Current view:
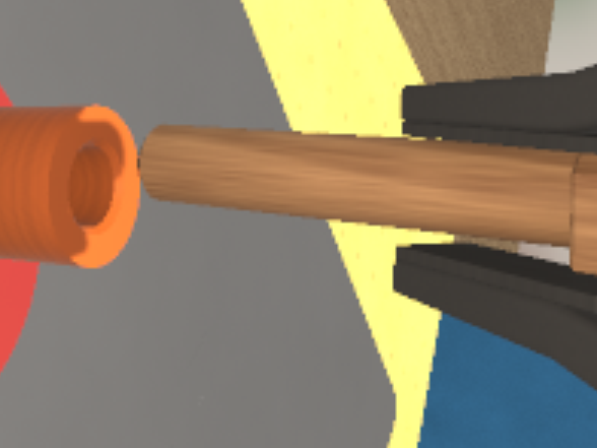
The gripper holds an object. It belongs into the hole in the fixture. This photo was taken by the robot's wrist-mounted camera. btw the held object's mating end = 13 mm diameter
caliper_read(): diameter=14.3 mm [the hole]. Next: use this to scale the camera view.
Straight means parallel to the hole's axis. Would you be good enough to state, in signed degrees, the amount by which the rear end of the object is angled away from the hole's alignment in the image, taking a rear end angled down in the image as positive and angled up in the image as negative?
+3°

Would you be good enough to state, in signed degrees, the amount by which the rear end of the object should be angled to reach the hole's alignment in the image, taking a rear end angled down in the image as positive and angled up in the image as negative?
-3°

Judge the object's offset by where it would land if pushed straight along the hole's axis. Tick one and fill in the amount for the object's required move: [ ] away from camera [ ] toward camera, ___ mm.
Toward camera, 4.0 mm

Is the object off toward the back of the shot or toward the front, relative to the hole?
Toward the back

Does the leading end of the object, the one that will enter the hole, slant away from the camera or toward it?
away

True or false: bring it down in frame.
True
